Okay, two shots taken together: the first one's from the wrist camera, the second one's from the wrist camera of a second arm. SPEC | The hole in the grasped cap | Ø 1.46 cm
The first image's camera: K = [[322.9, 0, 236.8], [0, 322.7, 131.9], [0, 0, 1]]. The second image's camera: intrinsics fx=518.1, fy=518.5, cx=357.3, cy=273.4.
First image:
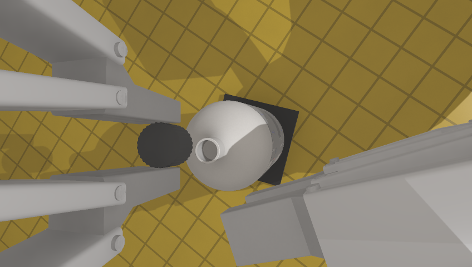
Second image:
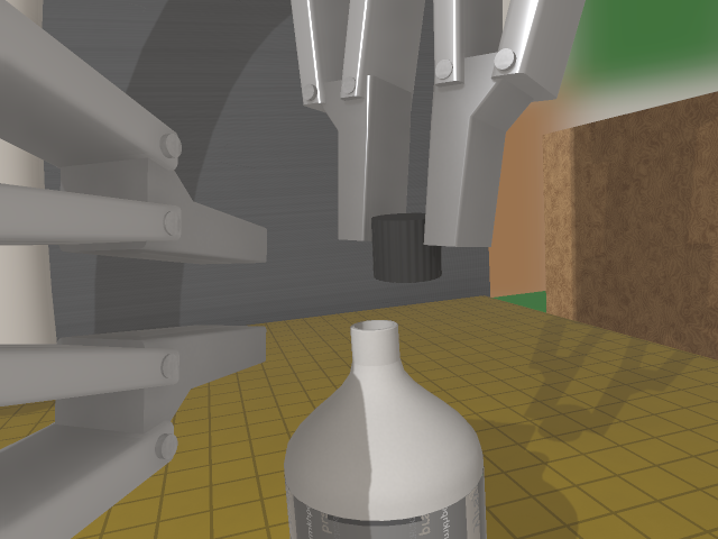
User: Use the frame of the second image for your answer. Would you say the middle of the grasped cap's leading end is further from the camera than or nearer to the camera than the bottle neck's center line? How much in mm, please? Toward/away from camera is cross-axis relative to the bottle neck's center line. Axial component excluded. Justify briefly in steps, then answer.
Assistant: The second image: leading end at [407, 275], bottle neck at [374, 325]
The first image: leading end at [173, 145], bottle neck at [207, 150]
Let g be the gap along the axis, d the offset away from the second image's camera, and s the offset to the right in the second image
s ≈ 10.1 mm
In the second image it looks 13.4 mm out along the axis: 0.97 g + 0.22 d - 0.01 s = 13.4
In the first image it looks 14.7 mm out along the axis: 0.33 g + 0.88 d + 0.33 s = 14.7
Solving: g = 12.0 mm, d = 8.4 mm
Answer: 8.4 mm further

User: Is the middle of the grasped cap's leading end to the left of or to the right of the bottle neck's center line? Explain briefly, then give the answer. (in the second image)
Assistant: Leading end at [407, 275], bottle neck at [374, 325]
Gap along the axis ≈ 11.9 mm
Pushed straight on, it lands at [409, 316]
Its miss has a component of 36.2 px to the right
Scale that way ≈ 3.6 px/mm
Offset = 36.2 / 3.6 = 10.1 mm
Answer: right

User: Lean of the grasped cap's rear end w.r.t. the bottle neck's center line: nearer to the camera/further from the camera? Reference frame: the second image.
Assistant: nearer
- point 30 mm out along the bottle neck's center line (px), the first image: [183, 157]
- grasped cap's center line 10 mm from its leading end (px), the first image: [164, 145]
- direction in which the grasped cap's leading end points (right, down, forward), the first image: [0.18, 0.04, 0.98]
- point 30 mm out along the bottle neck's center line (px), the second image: [366, 213]
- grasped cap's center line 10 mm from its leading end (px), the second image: [406, 240]
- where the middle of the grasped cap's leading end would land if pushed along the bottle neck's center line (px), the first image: [183, 143]
